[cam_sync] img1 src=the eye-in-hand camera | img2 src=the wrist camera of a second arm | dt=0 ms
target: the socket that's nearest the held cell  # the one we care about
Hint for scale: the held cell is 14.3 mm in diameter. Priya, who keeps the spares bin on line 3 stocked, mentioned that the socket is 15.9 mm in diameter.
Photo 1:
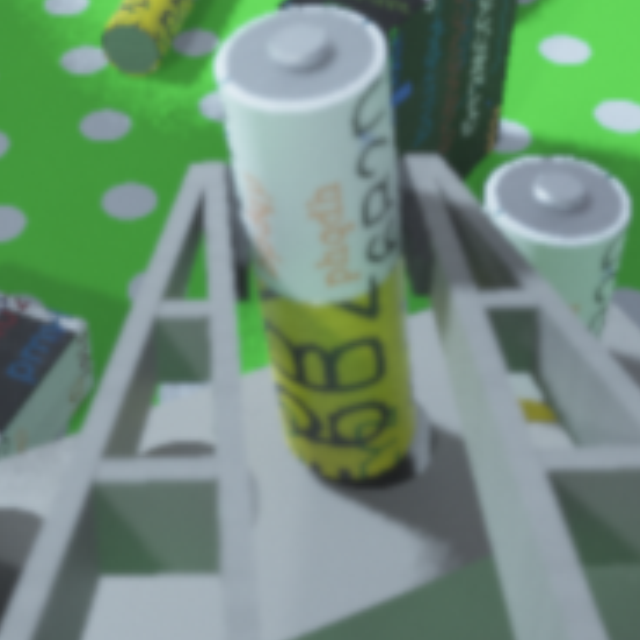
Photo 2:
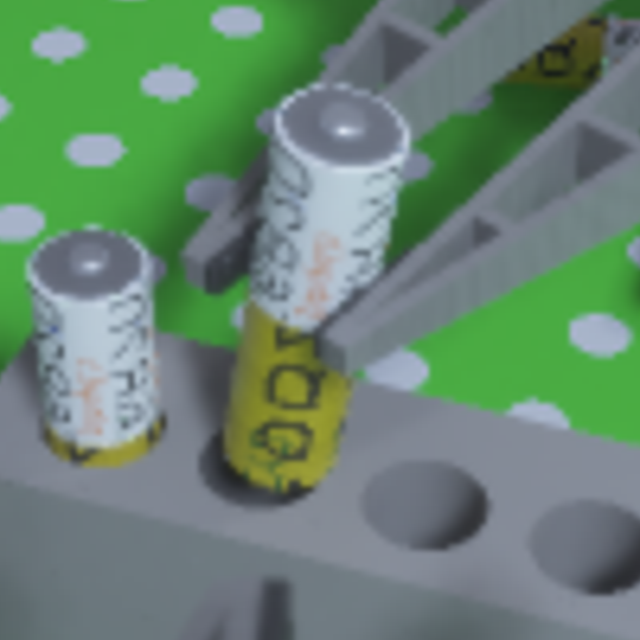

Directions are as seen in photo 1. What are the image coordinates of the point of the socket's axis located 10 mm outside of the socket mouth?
x=368, y=368

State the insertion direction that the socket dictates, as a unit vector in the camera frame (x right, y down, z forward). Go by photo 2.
[-0.04, 0.68, 0.74]

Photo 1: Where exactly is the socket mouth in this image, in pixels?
x=363, y=432

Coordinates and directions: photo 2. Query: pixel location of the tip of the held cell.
x=280, y=448

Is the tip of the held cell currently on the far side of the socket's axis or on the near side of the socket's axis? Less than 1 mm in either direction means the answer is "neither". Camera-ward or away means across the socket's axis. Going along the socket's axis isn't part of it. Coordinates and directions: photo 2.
neither

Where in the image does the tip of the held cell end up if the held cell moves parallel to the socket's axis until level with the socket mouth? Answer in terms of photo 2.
x=280, y=464

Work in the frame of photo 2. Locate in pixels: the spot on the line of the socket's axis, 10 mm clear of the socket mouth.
x=261, y=404

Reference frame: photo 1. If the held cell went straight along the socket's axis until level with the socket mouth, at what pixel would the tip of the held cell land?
x=347, y=442

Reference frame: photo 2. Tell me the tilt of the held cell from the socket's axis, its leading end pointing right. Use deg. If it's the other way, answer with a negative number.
-7

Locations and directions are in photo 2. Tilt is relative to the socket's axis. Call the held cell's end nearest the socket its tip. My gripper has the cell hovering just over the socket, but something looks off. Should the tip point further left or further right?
Further right.

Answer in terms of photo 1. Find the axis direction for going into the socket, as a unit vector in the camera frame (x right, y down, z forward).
[0.05, 0.79, 0.61]

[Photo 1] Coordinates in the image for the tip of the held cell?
x=349, y=425

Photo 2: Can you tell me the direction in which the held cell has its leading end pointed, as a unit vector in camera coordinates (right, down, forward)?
[-0.17, 0.63, 0.76]

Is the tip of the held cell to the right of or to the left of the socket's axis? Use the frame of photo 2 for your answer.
right

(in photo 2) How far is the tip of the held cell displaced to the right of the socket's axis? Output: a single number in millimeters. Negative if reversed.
2.4

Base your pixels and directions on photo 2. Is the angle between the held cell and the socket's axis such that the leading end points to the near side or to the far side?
far side

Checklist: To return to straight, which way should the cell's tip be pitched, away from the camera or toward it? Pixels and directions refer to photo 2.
The tip should be pitched 3° toward the camera.

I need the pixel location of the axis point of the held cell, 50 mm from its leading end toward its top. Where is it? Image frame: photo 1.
x=299, y=53

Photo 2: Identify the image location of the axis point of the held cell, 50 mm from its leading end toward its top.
x=342, y=126

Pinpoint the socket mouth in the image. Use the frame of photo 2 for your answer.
x=261, y=463

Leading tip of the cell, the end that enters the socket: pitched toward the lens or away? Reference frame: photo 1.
Away
